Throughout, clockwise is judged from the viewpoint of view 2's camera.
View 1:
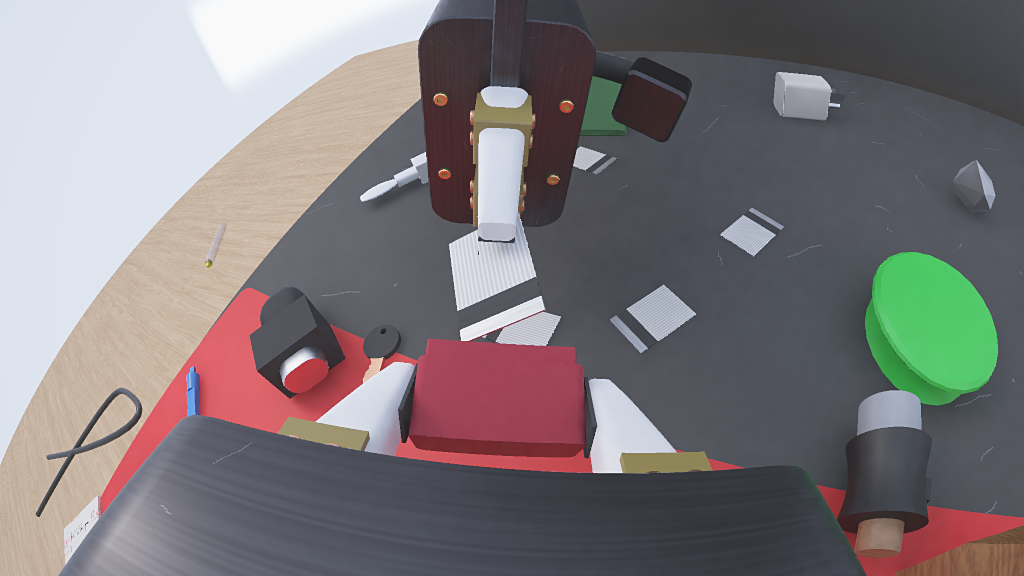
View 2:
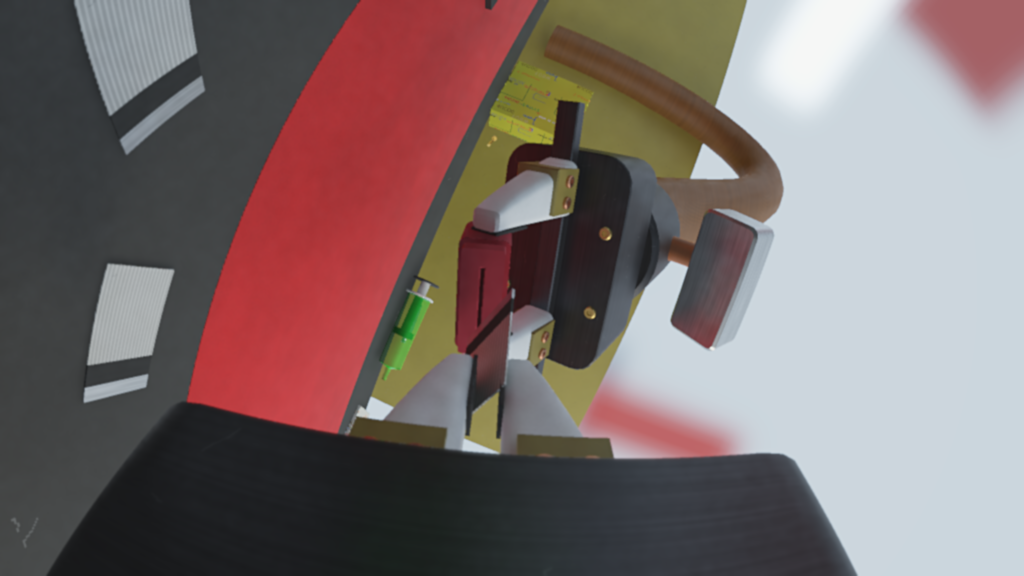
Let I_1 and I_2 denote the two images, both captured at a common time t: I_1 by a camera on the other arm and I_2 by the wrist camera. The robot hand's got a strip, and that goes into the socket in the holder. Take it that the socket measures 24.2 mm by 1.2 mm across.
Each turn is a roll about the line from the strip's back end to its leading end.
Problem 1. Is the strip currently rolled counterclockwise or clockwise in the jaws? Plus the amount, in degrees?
30° clockwise

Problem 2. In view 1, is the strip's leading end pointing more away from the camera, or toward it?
toward
